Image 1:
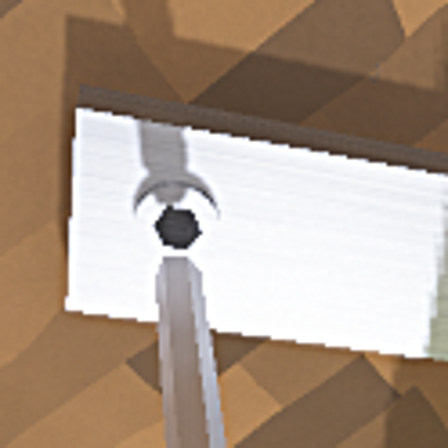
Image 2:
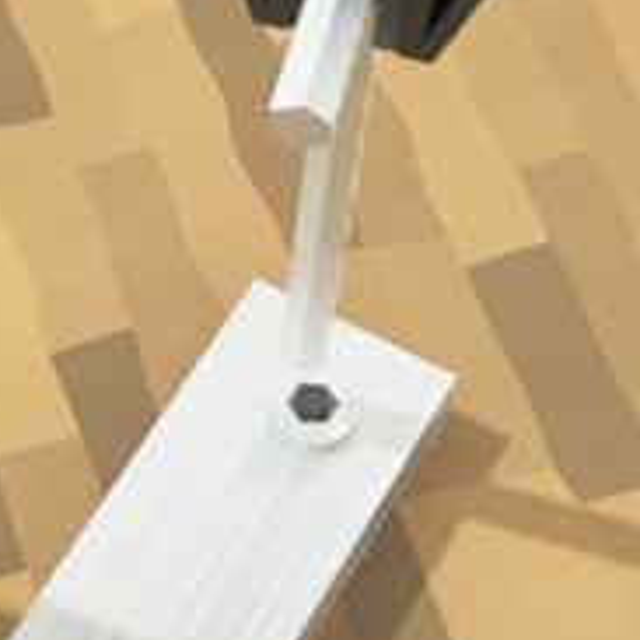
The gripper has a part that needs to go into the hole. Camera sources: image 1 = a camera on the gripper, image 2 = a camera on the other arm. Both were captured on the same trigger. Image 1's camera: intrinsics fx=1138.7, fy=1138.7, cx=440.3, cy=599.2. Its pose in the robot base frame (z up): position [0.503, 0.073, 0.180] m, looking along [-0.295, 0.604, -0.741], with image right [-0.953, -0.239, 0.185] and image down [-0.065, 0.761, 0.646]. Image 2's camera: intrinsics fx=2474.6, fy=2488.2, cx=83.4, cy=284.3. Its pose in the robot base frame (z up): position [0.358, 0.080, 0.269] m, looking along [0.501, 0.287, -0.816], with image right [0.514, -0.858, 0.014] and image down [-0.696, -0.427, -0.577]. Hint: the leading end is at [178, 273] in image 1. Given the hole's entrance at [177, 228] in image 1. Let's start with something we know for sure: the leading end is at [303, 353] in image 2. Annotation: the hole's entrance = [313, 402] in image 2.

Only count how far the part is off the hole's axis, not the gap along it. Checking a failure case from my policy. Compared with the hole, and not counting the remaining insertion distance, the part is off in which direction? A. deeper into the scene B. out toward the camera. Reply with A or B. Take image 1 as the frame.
A
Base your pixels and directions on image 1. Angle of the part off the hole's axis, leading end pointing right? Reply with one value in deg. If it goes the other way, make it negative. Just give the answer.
-2
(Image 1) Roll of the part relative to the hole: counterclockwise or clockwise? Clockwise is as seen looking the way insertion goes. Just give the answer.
Counterclockwise
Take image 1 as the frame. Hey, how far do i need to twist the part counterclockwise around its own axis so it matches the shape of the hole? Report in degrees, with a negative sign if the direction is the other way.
-14
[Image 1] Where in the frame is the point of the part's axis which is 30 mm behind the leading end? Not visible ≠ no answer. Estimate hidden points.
[191, 404]
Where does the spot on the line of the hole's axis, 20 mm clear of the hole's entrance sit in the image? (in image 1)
[180, 303]
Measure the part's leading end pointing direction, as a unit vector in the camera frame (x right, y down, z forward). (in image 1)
[-0.21, -0.64, 0.74]
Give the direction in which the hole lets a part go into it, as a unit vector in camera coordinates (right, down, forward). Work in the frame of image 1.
[-0.19, -0.65, 0.74]
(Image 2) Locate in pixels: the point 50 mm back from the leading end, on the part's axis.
[348, 53]
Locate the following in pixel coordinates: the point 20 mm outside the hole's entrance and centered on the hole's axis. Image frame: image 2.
[331, 296]
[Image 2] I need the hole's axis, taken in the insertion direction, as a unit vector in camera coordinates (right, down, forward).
[-0.01, 0.58, 0.82]
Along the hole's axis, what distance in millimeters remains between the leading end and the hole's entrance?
8 mm
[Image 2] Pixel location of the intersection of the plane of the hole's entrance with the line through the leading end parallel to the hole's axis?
[296, 395]
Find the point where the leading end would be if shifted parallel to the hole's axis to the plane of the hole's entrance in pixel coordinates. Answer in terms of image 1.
[177, 244]
